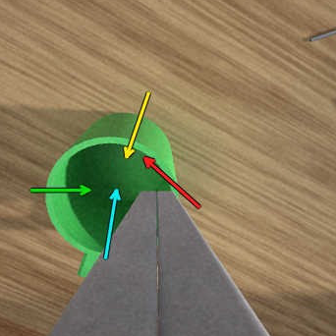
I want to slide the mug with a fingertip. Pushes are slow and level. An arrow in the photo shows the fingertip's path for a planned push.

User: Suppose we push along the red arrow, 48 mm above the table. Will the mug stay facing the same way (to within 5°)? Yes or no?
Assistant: No
